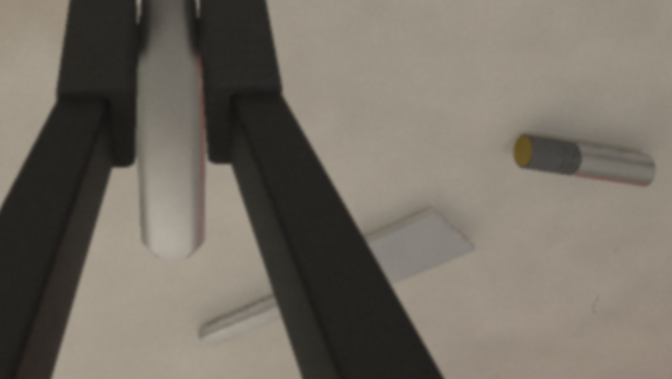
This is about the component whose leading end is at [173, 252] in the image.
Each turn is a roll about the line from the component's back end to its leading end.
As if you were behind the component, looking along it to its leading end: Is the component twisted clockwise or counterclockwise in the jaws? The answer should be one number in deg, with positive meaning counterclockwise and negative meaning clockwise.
-5
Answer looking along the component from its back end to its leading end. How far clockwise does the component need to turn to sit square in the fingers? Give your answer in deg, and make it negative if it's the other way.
-5
